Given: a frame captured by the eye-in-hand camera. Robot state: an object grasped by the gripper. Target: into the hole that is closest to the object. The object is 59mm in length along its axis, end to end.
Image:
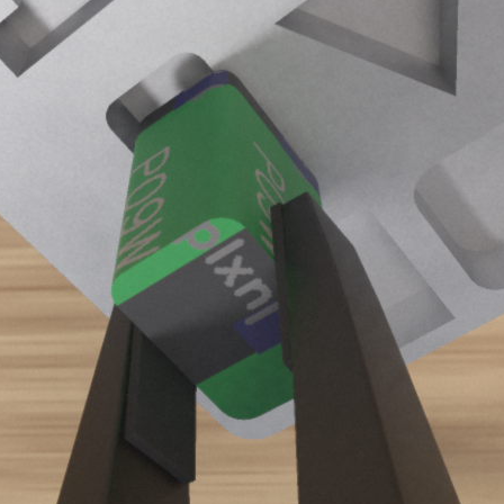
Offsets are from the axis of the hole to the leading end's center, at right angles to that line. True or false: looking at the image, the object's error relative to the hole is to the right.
True

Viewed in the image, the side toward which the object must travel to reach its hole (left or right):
Left

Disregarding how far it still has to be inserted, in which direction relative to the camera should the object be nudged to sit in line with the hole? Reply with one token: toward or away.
toward

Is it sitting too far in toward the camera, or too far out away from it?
Too far out away from it
